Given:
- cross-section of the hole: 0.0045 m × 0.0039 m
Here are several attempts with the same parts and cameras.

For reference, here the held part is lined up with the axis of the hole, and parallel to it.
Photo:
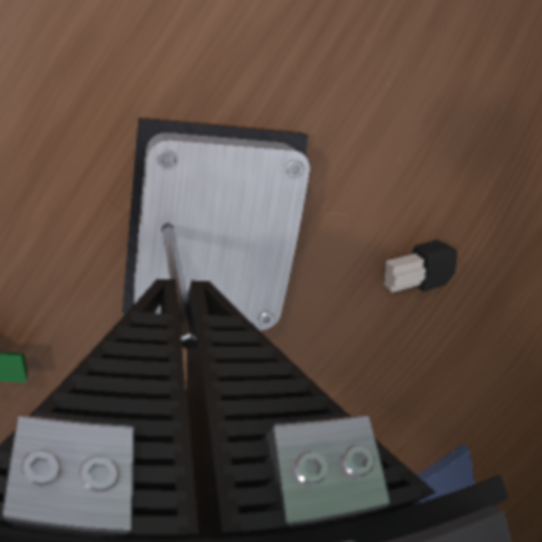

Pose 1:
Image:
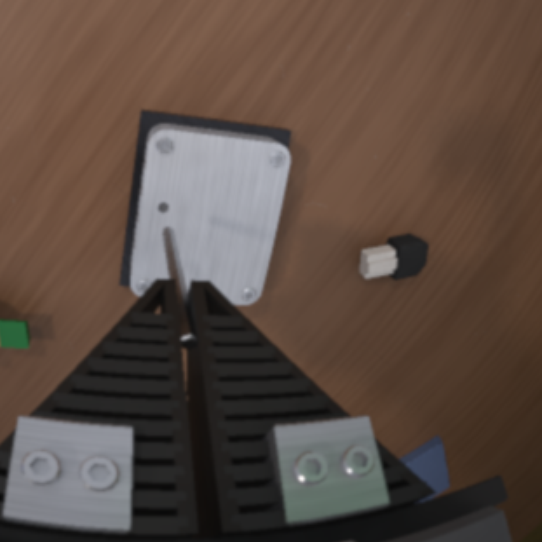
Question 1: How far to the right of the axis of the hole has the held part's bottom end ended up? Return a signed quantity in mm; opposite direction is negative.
0.1
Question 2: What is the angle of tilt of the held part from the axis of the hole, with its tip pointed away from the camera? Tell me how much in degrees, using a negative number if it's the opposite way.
0
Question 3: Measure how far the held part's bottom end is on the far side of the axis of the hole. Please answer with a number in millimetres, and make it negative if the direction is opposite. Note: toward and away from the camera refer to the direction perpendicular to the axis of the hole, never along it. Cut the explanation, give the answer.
-0.1
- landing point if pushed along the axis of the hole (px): (163, 207)

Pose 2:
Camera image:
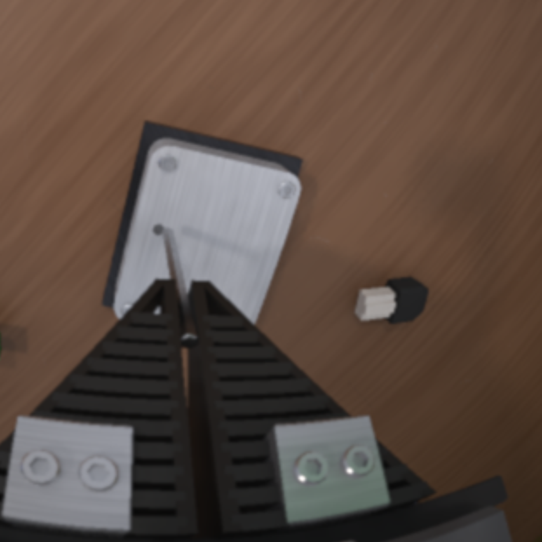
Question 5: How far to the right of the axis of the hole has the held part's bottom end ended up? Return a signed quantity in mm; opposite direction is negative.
2.8
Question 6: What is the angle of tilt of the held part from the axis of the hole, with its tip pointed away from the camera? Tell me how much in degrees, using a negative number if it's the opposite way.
0
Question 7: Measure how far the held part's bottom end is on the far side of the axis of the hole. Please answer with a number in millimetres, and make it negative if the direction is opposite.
-1.9
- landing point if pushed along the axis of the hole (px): (166, 223)

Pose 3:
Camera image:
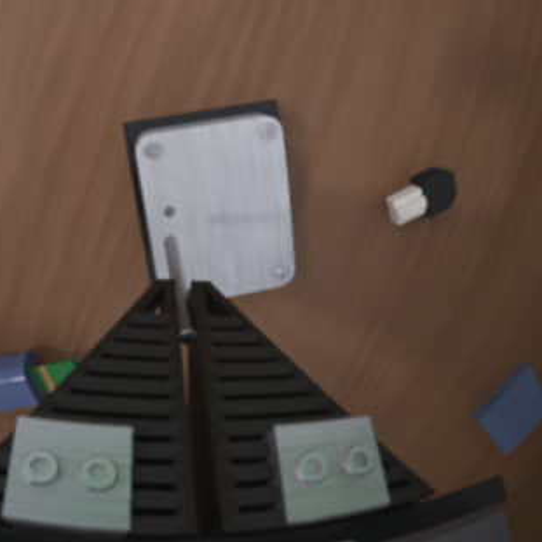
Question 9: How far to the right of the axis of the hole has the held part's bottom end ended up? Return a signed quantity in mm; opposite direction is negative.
-1.7
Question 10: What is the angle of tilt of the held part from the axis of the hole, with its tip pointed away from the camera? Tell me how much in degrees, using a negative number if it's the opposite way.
1
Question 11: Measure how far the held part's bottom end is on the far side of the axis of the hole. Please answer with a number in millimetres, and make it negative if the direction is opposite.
2.9
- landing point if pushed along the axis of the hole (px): (166, 220)
